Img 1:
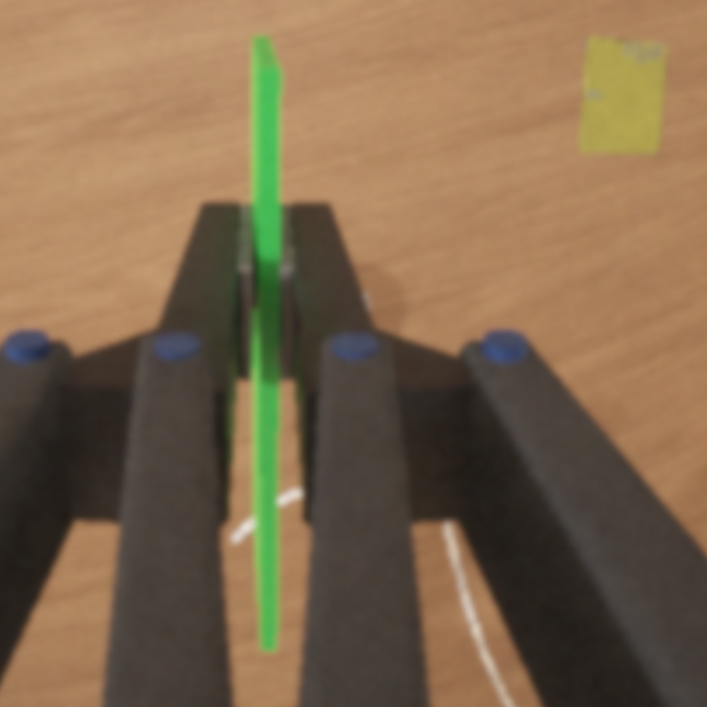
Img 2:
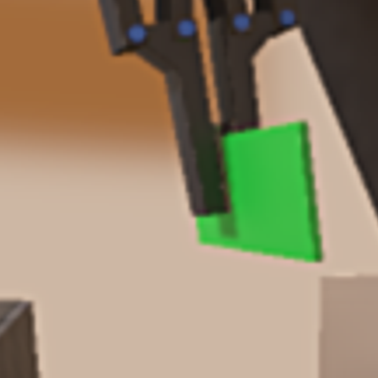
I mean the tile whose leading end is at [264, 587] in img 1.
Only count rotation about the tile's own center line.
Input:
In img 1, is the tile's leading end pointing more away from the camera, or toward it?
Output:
away

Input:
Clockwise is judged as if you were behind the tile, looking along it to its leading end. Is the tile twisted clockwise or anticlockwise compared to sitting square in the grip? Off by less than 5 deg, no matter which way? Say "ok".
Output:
ok

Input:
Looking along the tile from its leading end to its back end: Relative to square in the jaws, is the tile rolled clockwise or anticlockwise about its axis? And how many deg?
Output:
clockwise, 2 deg
